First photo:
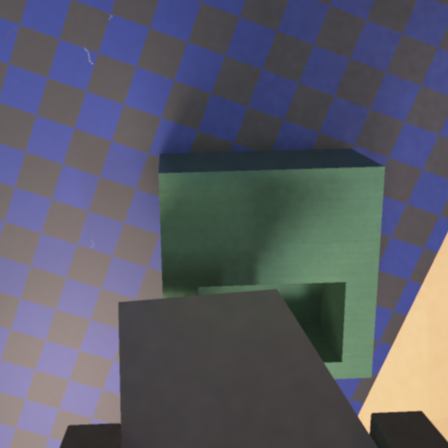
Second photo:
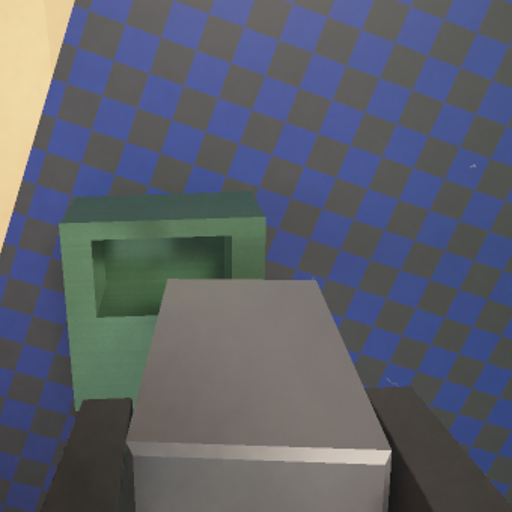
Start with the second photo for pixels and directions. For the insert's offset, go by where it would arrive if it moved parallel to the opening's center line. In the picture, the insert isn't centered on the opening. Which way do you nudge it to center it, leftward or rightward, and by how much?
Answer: Leftward, 19.4 mm
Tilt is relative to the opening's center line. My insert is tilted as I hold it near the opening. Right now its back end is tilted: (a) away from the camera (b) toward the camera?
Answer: b
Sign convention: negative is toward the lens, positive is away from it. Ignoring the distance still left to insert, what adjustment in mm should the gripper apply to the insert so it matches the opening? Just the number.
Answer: -7.2
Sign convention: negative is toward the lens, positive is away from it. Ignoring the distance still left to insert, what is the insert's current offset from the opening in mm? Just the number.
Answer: 7.2
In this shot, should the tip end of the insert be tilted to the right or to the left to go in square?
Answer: It should be tilted to the left.
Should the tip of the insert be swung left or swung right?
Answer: It should be swung left.
